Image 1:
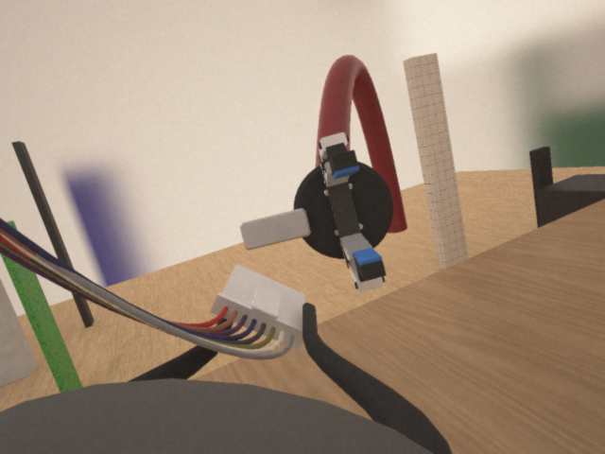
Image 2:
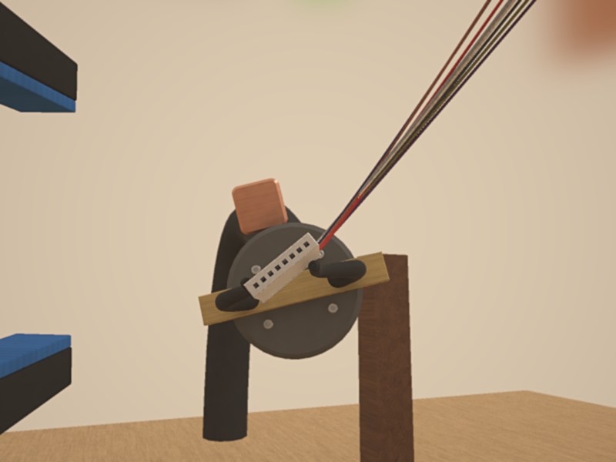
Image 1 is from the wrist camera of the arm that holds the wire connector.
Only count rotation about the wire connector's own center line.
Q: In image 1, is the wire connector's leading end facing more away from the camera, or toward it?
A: Away
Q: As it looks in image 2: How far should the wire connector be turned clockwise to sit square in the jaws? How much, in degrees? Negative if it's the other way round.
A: 26
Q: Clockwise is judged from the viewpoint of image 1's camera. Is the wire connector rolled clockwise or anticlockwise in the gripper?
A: Clockwise
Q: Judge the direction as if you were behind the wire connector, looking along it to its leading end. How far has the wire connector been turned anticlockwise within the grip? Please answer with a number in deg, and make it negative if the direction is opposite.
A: -26
